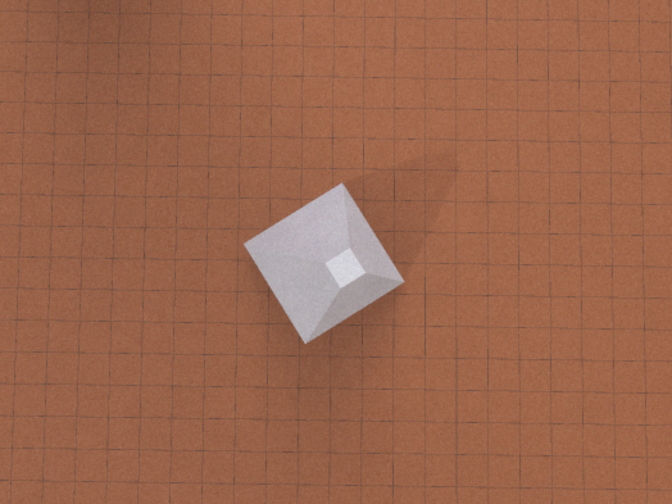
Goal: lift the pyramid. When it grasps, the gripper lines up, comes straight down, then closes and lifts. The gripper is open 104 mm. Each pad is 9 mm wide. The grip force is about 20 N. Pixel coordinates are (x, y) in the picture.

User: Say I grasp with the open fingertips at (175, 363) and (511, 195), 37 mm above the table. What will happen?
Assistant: It's held firmly, and lifts cleanly.
